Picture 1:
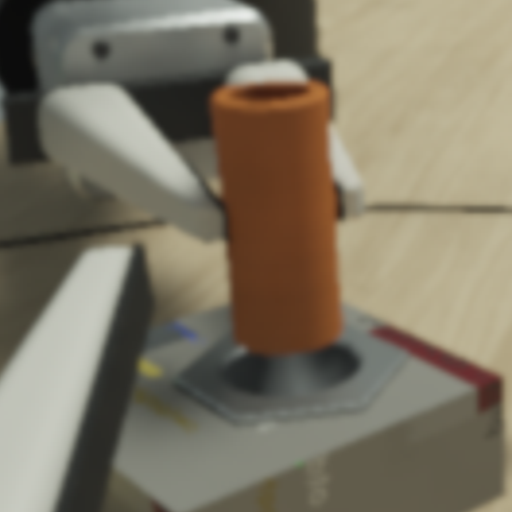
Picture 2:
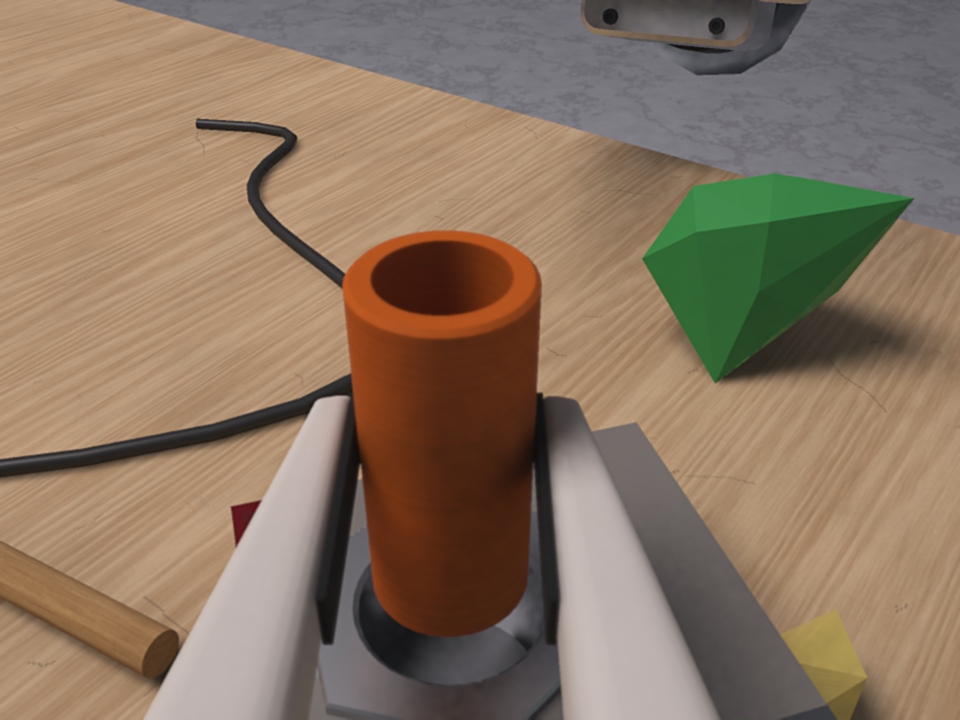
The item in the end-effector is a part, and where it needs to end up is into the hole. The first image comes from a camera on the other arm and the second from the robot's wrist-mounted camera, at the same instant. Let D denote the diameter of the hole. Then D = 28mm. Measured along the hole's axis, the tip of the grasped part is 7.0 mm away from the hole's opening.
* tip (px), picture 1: [288, 331]
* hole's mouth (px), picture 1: [291, 364]
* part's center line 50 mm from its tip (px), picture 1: [269, 92]
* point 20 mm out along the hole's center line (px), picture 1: [284, 273]
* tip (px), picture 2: [450, 572]
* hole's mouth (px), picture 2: [451, 599]
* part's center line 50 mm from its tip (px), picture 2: [442, 276]
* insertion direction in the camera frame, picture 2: [0.00, 0.80, 0.60]
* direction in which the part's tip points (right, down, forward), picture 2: [0.00, 0.80, 0.60]
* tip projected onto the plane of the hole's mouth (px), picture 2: [451, 603]
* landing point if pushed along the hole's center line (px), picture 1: [290, 362]
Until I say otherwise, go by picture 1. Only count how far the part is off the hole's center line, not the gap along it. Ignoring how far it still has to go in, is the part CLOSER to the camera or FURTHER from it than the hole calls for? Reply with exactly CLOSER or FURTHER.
FURTHER
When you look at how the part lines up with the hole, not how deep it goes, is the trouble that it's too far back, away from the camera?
Yes
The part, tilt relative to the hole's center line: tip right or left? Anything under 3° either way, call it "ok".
ok
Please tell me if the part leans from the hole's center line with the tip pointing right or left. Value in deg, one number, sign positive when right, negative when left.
0
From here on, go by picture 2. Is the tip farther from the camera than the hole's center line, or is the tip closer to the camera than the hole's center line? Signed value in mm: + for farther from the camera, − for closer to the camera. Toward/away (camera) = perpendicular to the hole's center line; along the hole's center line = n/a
-1
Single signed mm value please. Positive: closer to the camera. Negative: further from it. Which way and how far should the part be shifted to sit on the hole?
-1
